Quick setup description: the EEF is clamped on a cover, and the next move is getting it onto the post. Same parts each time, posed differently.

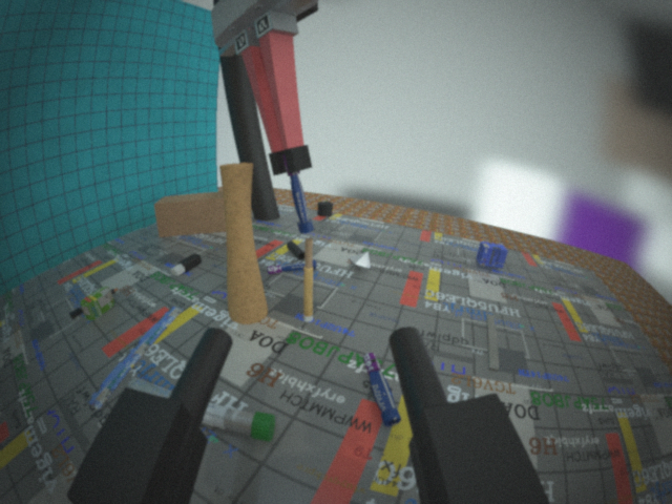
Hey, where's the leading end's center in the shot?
[306, 231]
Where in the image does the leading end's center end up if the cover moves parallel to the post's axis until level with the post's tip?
[306, 239]

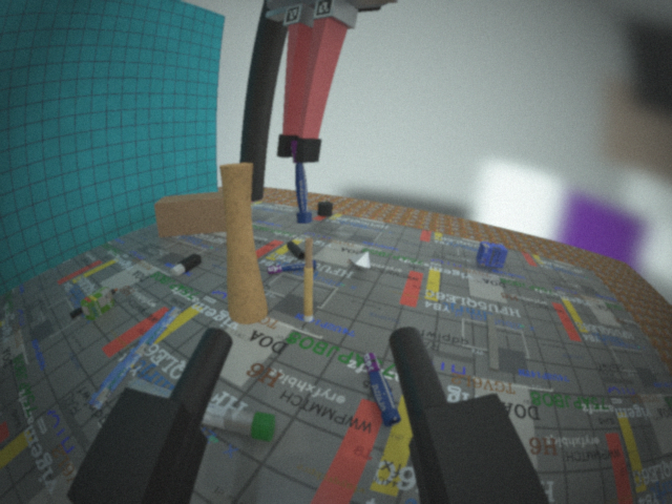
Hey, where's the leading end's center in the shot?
[304, 222]
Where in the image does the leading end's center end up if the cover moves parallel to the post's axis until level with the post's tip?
[304, 240]

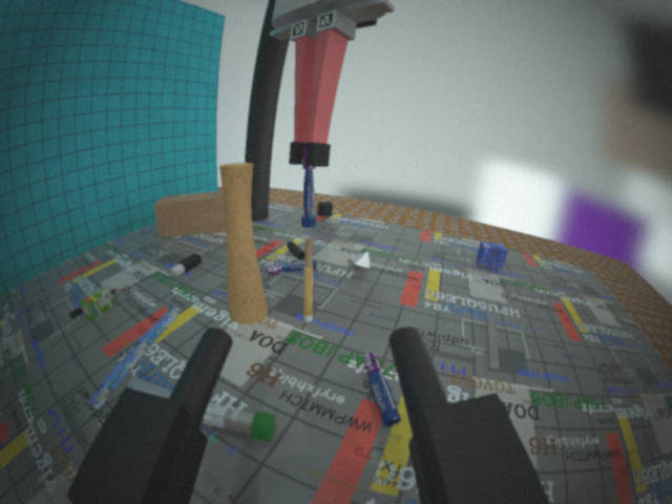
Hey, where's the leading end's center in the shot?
[308, 225]
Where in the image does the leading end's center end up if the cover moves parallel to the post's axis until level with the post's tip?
[308, 237]

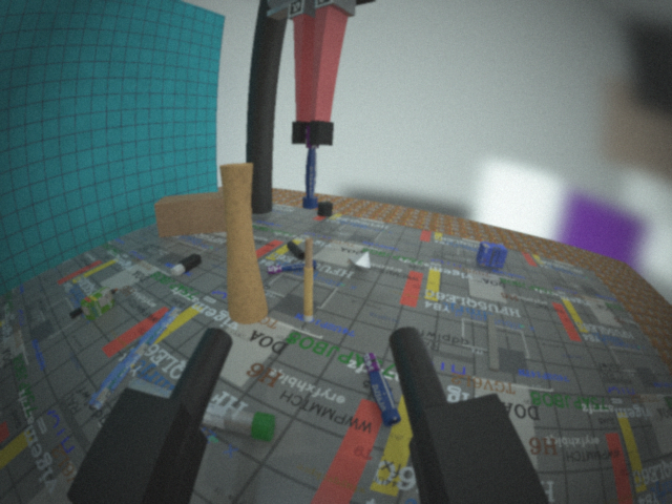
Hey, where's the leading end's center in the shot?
[309, 207]
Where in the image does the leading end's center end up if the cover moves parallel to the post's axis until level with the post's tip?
[309, 239]

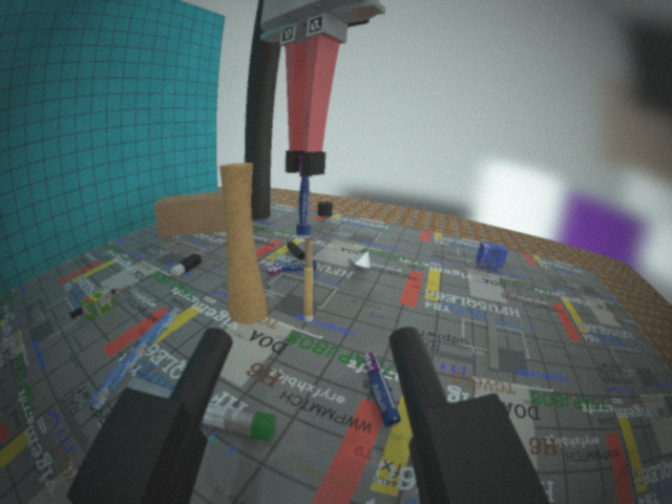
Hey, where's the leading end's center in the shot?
[303, 234]
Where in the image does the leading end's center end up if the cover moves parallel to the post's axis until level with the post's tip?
[303, 239]
